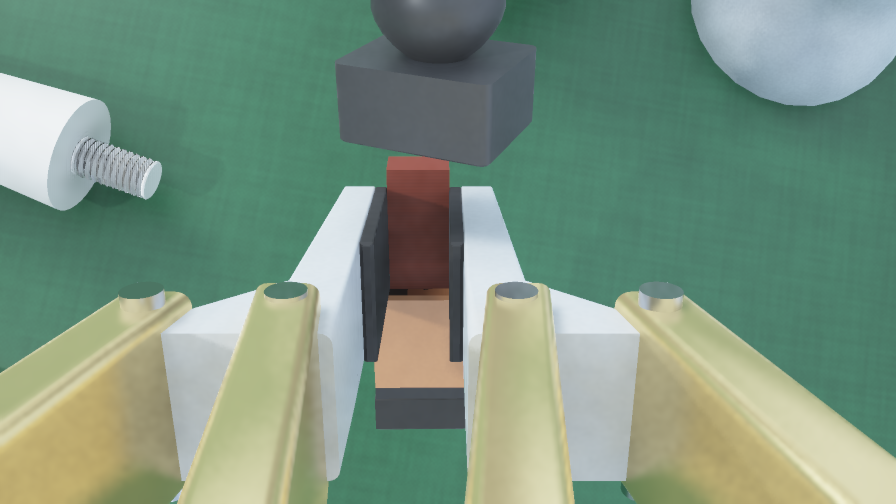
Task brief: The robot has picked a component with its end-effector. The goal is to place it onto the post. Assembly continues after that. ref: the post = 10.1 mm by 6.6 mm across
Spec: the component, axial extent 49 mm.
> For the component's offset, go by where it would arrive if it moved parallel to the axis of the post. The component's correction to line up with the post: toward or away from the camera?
Away
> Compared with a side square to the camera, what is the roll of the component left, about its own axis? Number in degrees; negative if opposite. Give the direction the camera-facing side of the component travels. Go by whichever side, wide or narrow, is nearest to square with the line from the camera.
25
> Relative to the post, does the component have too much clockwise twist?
Yes.
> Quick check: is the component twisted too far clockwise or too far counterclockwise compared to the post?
clockwise
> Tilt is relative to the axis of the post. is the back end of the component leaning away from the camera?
no
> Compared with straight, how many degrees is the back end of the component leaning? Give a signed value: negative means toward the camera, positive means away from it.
-5°
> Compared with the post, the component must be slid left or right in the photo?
Left
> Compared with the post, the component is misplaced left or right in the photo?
Right
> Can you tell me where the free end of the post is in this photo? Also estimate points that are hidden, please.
(418, 163)
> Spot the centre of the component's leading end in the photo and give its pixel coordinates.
(438, 130)
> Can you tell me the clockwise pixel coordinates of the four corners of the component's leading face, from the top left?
(336, 141), (398, 98), (534, 120), (487, 169)
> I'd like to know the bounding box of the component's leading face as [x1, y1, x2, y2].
[336, 98, 534, 169]
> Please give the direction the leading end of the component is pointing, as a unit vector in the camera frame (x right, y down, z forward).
[0.00, 0.86, 0.51]
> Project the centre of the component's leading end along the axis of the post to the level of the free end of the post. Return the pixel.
(438, 206)
